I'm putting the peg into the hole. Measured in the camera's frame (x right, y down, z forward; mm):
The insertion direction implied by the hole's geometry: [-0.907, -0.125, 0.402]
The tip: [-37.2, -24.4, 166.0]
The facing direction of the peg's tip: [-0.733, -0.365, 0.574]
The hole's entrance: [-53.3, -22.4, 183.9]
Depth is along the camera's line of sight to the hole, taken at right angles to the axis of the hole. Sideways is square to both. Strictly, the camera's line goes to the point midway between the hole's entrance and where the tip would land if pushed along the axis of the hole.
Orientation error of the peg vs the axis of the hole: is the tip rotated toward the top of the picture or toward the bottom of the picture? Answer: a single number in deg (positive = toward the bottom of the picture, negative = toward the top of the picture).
-14
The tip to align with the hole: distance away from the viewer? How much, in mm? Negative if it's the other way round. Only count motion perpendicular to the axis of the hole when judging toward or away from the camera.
10
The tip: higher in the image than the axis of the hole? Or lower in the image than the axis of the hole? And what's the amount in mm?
5 mm higher
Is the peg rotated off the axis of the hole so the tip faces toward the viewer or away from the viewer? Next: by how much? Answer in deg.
15° away
